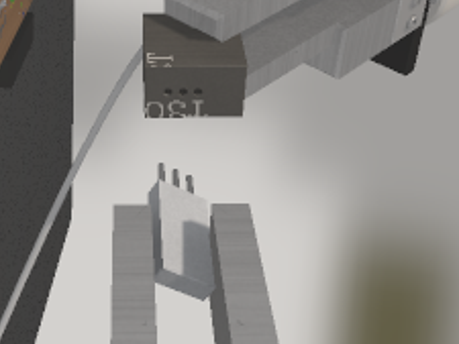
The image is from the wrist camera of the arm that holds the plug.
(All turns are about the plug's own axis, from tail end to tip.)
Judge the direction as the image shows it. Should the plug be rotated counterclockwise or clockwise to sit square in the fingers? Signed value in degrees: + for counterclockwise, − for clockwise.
30
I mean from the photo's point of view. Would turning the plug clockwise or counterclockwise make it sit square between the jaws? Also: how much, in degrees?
Counterclockwise, 30°
